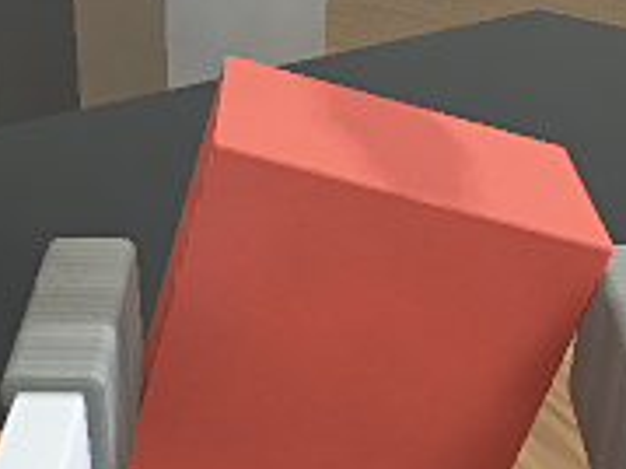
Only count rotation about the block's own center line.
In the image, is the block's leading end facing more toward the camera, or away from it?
away

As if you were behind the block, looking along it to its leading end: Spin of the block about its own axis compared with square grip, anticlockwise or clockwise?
clockwise
